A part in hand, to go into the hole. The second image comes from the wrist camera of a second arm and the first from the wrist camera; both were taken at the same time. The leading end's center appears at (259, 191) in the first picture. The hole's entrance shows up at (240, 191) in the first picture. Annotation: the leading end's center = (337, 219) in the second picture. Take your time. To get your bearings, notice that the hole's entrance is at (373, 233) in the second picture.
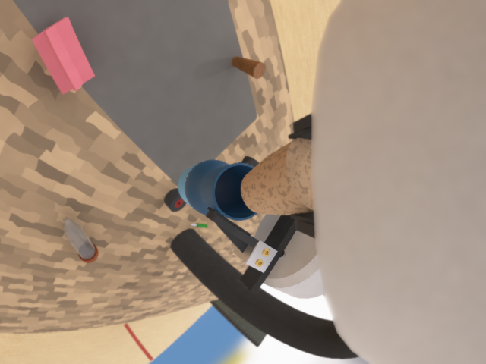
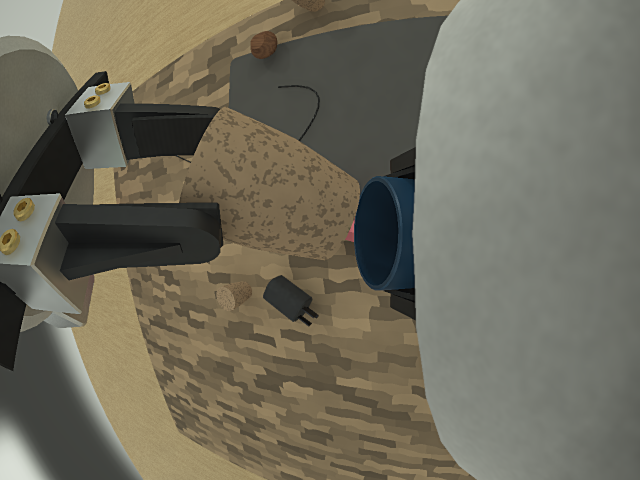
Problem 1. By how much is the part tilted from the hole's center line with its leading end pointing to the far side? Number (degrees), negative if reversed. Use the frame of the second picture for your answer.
2

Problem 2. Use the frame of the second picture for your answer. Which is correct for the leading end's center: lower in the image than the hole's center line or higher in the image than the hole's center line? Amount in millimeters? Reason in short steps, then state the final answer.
Leading end at (337, 219), hole at (373, 233)
Gap along the axis ≈ 12.2 mm
Pushed straight in, it lands at (379, 220)
Its miss has a component of 13.4 px toward the top of the picture
Scale that way ≈ 3.56 px/mm
Offset = 13.4 / 3.56 = 3.8 mm
Final answer: 3.8 mm higher

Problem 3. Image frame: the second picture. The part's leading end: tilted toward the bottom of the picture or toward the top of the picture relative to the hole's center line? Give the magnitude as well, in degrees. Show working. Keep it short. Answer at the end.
Leading end at (337, 219)
30 mm back along its center line: (228, 176)
If it were straight, that would be at (220, 217)
The difference has a component of 40.6 px toward the top of the picture
At about 4.06 px/mm, that's 40.6 / 4.06 = 10.0 mm
Its rear end leans asin(10.0 / 30) = 19° that way, so its leading end points toward the bottom of the picture
Final answer: 19° down

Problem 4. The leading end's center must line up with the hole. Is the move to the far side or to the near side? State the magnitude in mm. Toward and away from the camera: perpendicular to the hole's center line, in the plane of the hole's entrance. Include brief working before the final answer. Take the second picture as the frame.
The second picture: leading end at (337, 219), hole at (373, 233)
The first picture: leading end at (259, 191), hole at (240, 191)
Let g be the gap along the axis, d the offset away from the second picture's camera, and s the offset downward in the second picture
s ≈ -3.8 mm
In the second picture it looks 9.3 mm out along the axis: 0.91 g + 0.41 d + 0.01 s = 9.3
In the first picture it looks 9.4 mm out along the axis: 0.35 g - 0.83 d - 0.44 s = 9.4
Solving: g = 12.1 mm, d = -4.2 mm
Final answer: 4.2 mm to the far side
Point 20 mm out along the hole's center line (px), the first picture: (255, 193)
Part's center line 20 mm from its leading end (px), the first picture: (285, 182)
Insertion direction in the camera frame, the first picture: [-0.35, 0.01, 0.94]
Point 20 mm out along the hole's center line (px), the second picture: (304, 232)
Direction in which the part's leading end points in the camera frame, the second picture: [0.90, 0.34, 0.27]
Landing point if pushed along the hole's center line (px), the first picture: (250, 190)

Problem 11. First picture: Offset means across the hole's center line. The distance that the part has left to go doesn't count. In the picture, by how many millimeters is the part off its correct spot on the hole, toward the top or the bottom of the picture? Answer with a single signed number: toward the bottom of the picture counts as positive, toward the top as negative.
-1.2 mm
